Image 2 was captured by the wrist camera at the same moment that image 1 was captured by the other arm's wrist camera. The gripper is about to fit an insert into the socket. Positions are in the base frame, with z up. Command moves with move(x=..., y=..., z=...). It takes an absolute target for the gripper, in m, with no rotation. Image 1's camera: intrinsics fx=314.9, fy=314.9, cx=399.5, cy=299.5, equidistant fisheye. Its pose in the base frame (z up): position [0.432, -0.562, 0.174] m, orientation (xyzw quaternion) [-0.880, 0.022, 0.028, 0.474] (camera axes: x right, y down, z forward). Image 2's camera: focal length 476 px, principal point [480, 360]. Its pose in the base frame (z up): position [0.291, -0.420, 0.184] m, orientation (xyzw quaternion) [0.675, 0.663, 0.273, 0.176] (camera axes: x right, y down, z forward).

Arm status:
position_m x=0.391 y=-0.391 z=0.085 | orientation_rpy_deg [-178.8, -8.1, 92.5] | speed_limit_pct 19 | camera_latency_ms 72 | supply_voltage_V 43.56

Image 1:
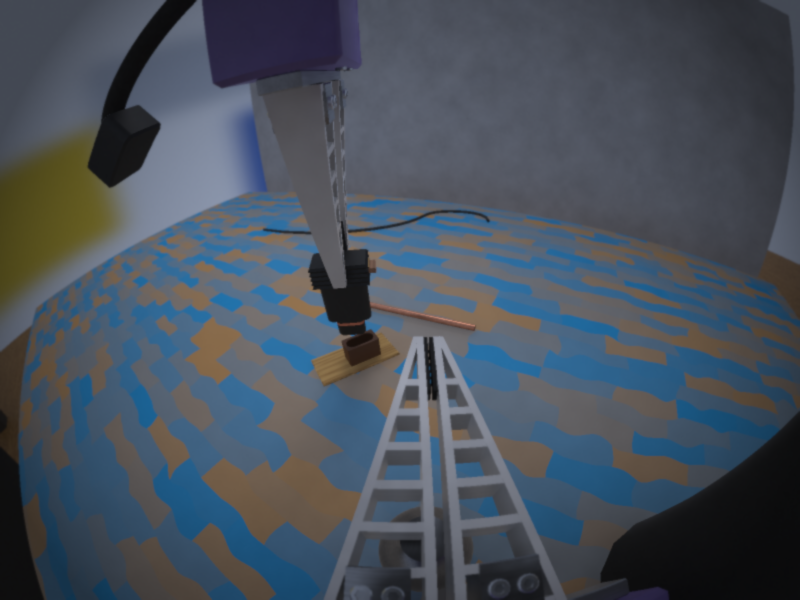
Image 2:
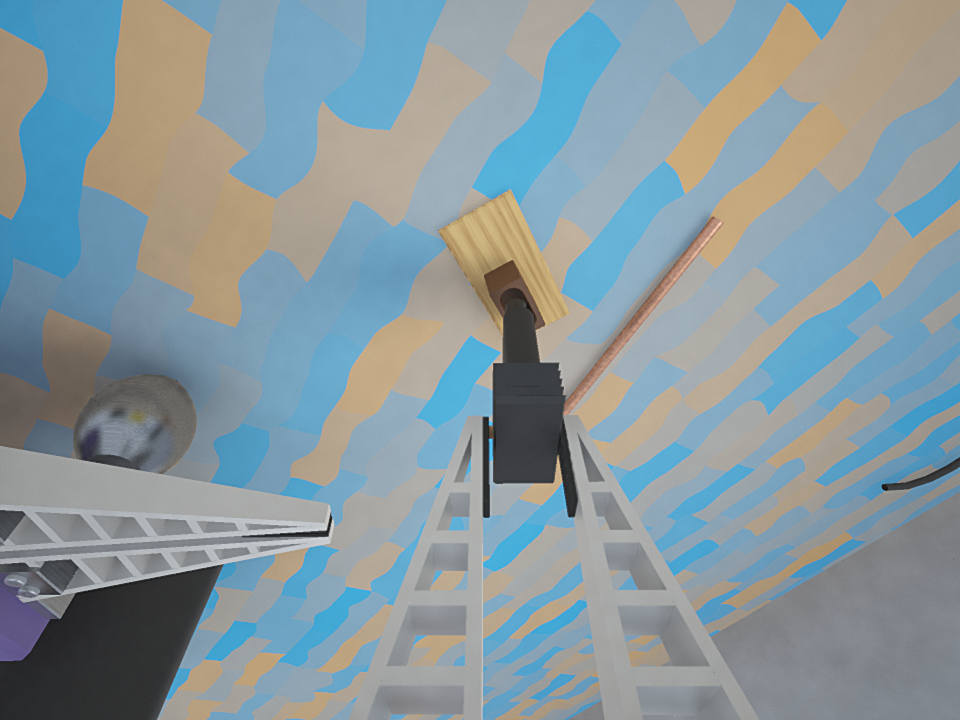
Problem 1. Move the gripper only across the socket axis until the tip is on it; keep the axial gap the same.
move(x=0.394, y=-0.387, z=0.085)
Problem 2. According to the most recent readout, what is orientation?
[-178.8, -8.1, 92.5]
